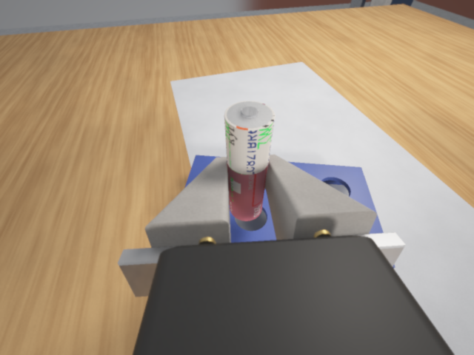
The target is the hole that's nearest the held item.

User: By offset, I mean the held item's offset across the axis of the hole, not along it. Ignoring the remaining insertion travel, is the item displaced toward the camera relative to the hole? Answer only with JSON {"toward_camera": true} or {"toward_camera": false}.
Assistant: {"toward_camera": true}
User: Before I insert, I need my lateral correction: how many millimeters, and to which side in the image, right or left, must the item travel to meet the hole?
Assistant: 3.8 mm, right
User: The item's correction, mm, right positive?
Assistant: 3.8 mm
